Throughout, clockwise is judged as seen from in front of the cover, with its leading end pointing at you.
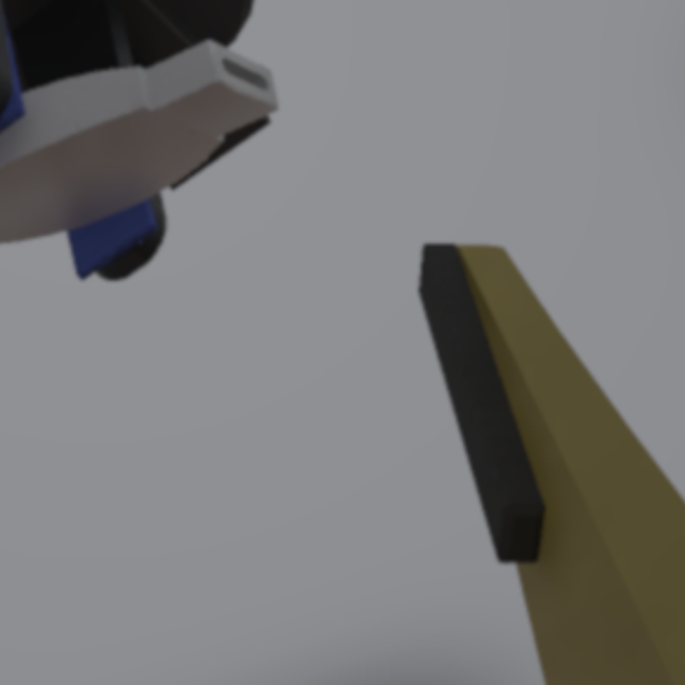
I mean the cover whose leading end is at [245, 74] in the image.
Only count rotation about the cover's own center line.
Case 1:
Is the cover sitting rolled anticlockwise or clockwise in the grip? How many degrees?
19.8° anticlockwise
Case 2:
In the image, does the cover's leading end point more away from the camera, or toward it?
Toward
